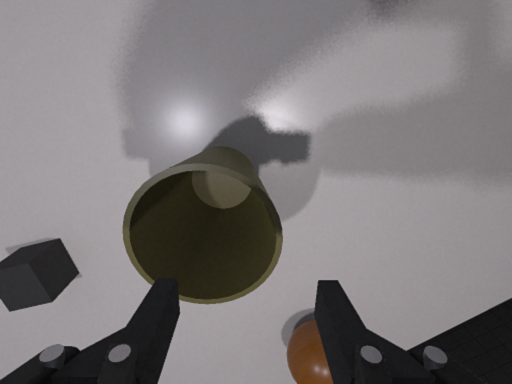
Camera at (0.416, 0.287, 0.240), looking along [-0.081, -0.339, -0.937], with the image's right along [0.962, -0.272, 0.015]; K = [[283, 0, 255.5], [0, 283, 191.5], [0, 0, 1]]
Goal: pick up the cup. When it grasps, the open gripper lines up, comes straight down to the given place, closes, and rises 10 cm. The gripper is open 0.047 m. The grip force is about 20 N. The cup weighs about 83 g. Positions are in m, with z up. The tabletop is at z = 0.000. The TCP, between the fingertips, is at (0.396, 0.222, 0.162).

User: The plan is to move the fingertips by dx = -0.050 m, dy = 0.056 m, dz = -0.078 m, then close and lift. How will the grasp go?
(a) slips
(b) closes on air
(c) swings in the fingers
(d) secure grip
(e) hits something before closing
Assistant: e

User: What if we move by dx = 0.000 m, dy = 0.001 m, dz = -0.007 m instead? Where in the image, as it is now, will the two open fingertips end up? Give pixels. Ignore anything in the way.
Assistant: (182, 282) and (311, 283)

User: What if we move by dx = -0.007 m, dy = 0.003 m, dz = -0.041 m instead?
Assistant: (184, 234) and (282, 236)

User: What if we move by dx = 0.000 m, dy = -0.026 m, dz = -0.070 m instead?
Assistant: (222, 249) and (299, 250)

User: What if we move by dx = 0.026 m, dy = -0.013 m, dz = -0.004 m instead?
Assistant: (261, 299) and (389, 300)

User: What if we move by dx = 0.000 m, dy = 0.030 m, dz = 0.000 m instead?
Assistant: (143, 221) and (296, 223)

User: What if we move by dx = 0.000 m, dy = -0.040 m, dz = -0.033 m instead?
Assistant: (223, 312) and (317, 313)

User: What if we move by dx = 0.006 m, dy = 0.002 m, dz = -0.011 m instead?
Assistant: (199, 268) and (324, 270)

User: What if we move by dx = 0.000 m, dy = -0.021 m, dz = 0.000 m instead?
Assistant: (199, 340) and (326, 340)
